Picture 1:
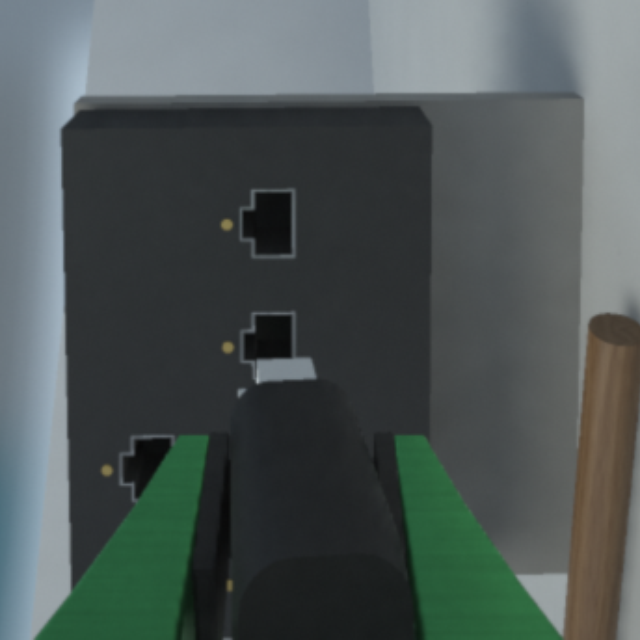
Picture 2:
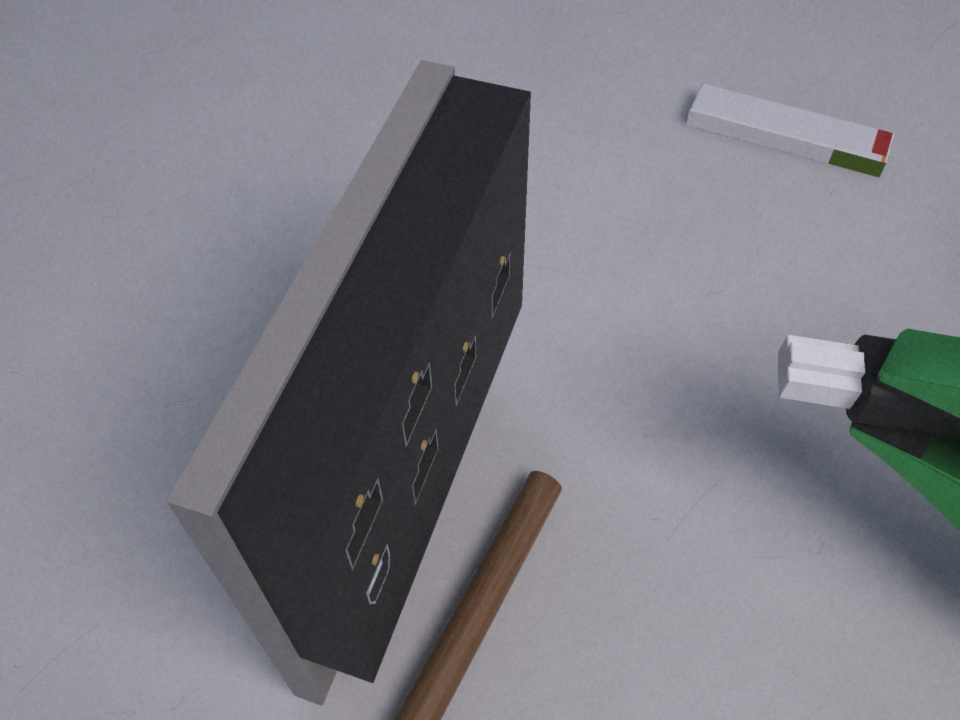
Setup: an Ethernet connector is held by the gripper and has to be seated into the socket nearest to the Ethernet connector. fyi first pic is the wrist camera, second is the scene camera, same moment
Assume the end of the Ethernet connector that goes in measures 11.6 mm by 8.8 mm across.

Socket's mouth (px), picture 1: x=273, y=223
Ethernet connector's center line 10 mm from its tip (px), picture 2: x=830, y=373
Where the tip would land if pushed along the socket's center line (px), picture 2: x=499, y=293
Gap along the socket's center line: 62.2 mm
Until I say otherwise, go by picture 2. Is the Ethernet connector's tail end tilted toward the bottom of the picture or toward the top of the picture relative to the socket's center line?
Up
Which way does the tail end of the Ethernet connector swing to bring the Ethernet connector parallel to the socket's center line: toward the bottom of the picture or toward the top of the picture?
Down
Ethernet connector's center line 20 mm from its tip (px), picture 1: x=296, y=484
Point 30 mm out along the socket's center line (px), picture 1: x=271, y=290
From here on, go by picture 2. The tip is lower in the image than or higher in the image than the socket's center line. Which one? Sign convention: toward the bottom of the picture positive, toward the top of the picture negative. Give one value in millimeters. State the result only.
1.6
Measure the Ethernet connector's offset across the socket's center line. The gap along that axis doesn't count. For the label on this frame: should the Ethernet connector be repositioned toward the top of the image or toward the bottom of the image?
Top
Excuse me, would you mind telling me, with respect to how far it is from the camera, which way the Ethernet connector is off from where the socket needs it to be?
Too far from the camera
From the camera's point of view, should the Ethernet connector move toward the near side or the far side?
Toward the near side.
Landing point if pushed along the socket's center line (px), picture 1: x=282, y=227
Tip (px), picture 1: x=284, y=408
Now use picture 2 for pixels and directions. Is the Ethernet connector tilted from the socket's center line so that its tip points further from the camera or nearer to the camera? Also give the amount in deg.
8 degrees nearer
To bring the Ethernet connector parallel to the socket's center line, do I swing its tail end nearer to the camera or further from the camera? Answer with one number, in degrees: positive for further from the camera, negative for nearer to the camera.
-8
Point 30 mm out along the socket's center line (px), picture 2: x=633, y=319
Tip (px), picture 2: x=782, y=365
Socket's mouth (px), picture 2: x=500, y=285
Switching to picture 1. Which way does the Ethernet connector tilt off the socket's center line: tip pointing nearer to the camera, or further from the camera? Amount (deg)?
9 degrees further
